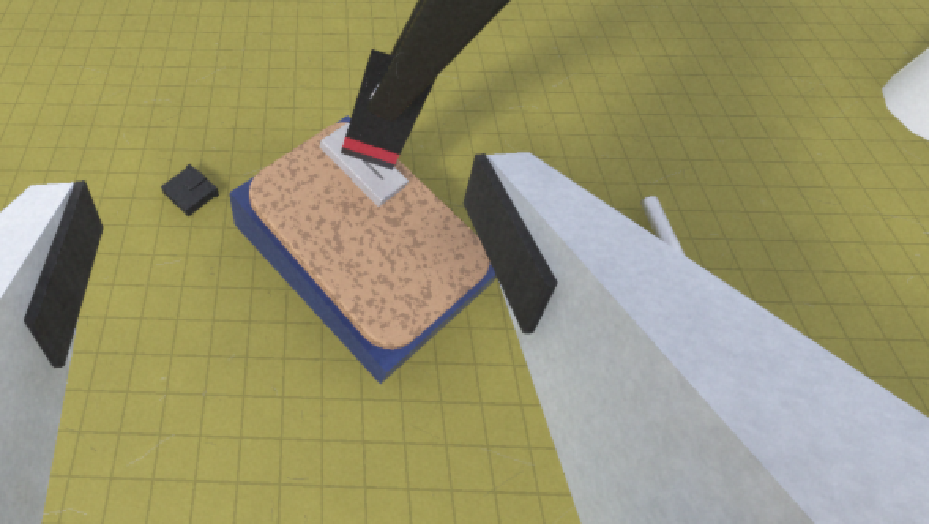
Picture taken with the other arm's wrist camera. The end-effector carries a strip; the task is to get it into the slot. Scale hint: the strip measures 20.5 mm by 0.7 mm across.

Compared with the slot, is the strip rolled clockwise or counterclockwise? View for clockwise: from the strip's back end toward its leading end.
counterclockwise
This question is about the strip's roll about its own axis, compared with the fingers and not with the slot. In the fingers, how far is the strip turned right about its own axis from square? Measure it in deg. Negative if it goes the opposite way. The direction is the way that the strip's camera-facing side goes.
0
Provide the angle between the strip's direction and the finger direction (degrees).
10°
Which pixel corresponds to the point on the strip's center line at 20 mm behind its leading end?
[379, 128]
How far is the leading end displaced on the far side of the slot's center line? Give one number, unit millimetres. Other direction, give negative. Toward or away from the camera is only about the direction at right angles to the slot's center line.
-3.9
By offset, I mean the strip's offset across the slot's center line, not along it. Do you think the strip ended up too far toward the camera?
Yes
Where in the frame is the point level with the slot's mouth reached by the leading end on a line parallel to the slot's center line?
[363, 168]
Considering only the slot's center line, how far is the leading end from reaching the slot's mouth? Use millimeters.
5.3 mm
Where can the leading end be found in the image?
[366, 160]
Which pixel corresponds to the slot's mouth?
[364, 159]
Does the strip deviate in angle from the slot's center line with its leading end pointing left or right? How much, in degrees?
left, 1°
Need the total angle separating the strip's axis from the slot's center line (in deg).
1°
